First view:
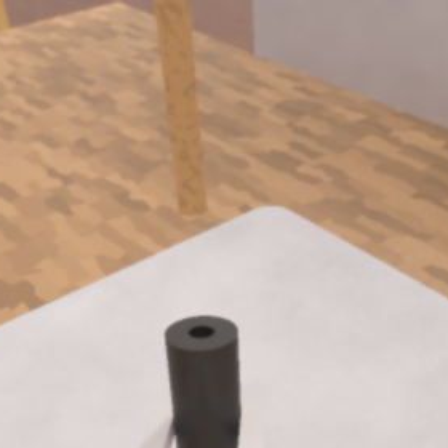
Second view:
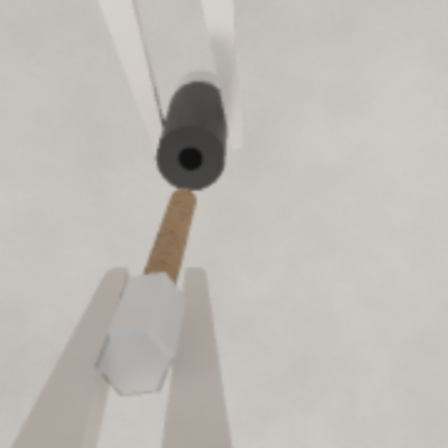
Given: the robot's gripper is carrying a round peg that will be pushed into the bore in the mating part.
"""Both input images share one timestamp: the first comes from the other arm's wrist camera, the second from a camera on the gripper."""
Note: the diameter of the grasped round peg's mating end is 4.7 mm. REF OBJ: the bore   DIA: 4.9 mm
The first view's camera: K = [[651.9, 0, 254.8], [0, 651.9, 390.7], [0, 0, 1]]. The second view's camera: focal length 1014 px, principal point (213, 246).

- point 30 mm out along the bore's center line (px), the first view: (189, 163)
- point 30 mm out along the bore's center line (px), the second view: (180, 216)
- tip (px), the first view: (192, 209)
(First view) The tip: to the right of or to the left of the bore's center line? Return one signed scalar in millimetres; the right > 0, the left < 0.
0.0
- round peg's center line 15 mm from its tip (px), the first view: (183, 114)
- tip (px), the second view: (183, 201)
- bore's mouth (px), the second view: (190, 158)
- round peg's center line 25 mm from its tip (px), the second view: (171, 240)
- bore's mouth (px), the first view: (201, 332)
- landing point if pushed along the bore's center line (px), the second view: (190, 158)
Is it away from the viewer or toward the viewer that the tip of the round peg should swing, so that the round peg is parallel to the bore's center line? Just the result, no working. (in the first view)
toward
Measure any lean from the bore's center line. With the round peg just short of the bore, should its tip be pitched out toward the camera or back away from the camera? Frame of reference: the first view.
Out toward the camera
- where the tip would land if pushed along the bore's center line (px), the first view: (201, 332)
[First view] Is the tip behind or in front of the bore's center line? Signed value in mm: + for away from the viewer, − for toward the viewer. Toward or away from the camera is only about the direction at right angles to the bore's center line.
0.0
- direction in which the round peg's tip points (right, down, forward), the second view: [0.05, -0.29, 0.96]
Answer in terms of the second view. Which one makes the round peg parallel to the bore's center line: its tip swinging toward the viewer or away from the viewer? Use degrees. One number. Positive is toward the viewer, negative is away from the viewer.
+7
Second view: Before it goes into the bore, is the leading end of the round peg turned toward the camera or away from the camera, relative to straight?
away
